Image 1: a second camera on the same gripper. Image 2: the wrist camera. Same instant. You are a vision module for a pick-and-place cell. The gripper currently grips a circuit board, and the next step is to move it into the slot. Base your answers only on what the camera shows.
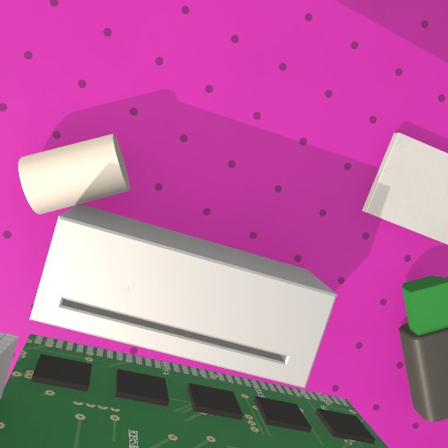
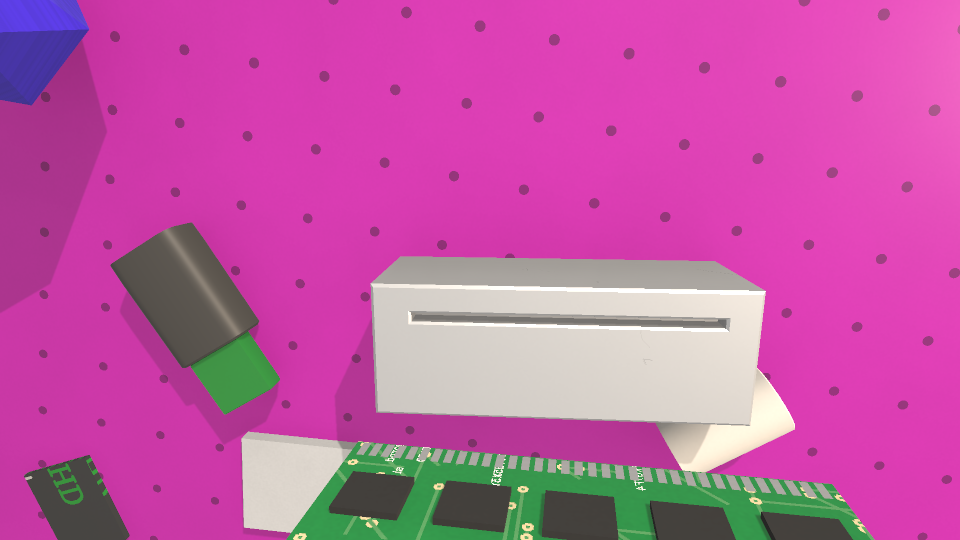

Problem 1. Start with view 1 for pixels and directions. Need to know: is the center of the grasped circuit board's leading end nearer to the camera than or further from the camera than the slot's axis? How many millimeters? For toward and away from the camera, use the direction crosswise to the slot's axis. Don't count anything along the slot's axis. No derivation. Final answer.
Nearer, 7.9 mm
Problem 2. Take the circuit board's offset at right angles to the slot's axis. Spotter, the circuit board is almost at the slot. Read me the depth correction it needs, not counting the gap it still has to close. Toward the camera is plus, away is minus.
-7.9 mm
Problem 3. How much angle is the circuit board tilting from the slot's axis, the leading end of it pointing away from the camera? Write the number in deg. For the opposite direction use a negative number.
-2
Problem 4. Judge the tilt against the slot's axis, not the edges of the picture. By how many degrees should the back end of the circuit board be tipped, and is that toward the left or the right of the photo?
5°, toward the left.
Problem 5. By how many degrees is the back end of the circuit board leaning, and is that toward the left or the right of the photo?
5°, toward the right.
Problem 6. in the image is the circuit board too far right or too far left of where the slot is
too far right
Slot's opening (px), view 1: (178, 332)
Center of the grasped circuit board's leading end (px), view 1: (199, 371)
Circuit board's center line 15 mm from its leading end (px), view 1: (212, 409)
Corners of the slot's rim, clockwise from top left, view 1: (66, 299), (284, 356), (282, 362), (64, 306)
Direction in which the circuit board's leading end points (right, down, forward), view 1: [-0.20, -0.15, 0.97]
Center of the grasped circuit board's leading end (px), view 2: (579, 465)
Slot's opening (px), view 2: (565, 321)
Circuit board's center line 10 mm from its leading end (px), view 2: (579, 505)
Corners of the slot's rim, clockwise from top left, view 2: (414, 313), (723, 320), (722, 329), (414, 322)
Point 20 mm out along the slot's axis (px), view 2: (573, 352)
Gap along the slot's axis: 45.3 mm
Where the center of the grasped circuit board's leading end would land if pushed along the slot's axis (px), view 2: (559, 357)
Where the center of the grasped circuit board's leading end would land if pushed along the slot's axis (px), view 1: (190, 306)
